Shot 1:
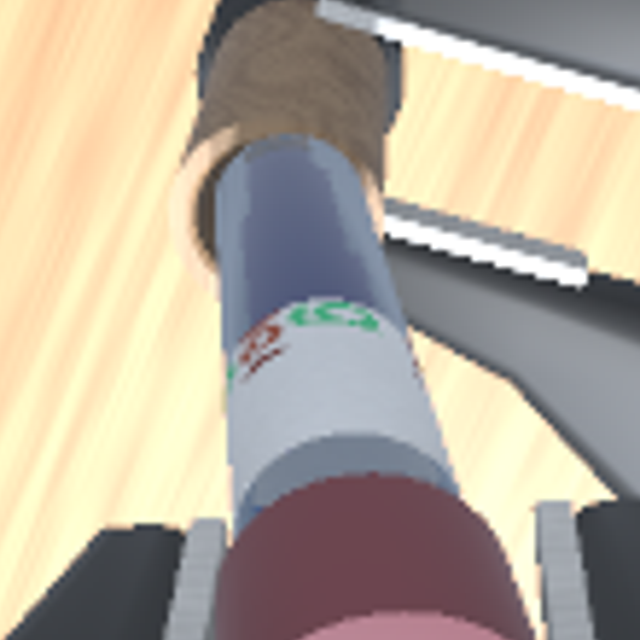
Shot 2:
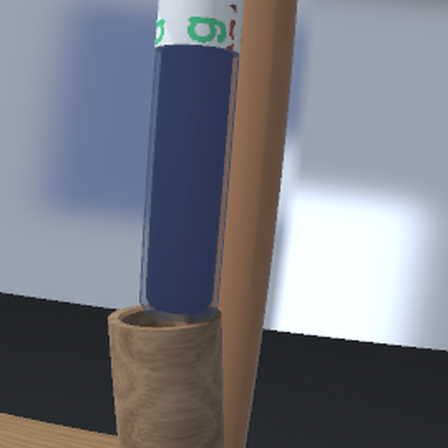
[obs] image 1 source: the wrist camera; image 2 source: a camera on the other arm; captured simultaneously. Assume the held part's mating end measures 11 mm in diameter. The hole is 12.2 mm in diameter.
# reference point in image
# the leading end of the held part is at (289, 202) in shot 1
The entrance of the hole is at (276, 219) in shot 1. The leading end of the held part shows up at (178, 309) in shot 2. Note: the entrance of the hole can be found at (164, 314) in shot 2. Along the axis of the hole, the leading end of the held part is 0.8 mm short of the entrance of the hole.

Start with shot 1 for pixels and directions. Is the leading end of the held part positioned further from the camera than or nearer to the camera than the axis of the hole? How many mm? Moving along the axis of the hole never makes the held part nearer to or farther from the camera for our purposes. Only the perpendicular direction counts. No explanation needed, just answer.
1.9 mm nearer
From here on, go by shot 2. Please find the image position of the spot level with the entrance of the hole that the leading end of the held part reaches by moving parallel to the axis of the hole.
(178, 315)
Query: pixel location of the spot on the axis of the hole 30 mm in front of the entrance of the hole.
(156, 98)
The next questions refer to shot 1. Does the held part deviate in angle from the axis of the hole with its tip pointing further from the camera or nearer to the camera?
further
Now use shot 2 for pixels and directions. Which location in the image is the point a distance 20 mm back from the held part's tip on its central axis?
(188, 164)
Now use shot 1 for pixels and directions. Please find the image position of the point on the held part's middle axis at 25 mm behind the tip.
(311, 327)
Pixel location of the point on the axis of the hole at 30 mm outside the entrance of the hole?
(242, 413)
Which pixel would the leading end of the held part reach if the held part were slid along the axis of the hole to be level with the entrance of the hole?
(289, 198)
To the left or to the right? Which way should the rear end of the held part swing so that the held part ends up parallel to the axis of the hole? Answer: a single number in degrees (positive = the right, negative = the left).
-5.7
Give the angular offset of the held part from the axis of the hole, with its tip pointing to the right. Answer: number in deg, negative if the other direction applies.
-5.7
